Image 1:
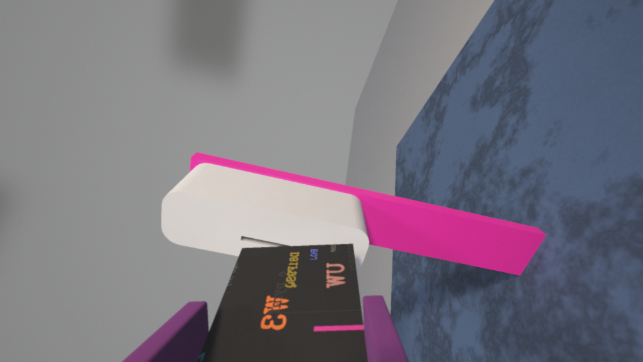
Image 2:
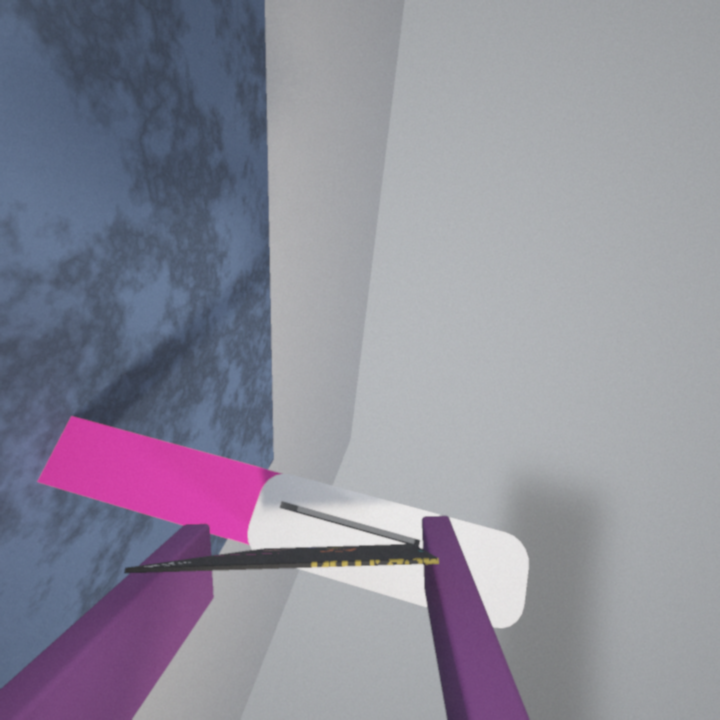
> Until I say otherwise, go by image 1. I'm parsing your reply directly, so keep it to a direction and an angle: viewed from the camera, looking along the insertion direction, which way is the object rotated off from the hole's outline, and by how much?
counterclockwise 16°
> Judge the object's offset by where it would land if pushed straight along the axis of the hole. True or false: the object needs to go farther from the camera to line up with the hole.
True
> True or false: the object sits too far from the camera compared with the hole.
False
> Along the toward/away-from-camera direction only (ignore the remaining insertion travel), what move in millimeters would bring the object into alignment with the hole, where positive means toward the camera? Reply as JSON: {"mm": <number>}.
{"mm": -8}
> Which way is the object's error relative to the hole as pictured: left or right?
Right
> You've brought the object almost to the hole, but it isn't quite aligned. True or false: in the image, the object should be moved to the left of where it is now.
True
